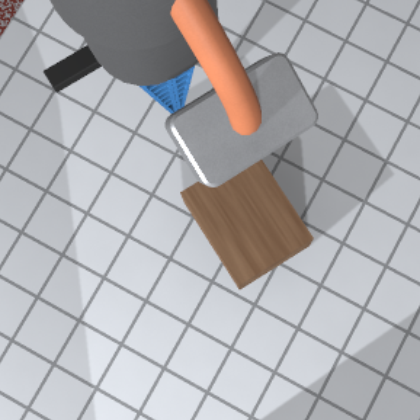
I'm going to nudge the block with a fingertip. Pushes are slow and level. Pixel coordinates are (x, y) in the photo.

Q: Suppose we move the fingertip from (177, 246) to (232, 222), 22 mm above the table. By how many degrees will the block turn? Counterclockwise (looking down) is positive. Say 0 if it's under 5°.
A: 0

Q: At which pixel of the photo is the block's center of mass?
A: (246, 220)
